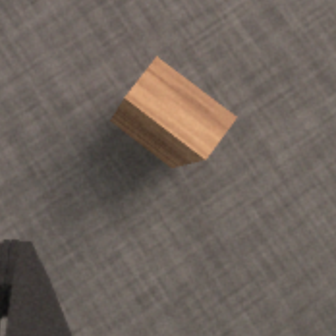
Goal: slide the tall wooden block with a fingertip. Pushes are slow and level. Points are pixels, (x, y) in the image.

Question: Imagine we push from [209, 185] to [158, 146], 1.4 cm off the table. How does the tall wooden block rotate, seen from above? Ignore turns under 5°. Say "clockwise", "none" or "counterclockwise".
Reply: clockwise
